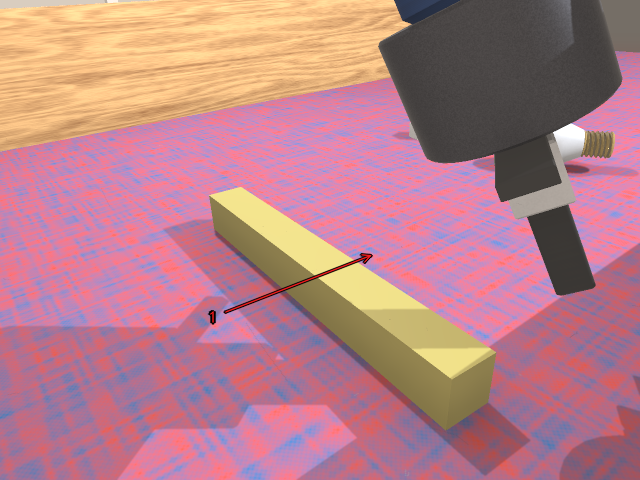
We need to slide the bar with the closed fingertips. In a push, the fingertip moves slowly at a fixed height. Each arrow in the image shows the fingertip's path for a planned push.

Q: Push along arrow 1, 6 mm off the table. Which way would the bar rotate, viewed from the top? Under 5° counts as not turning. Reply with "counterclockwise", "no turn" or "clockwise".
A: clockwise

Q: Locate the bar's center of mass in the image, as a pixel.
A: (312, 271)
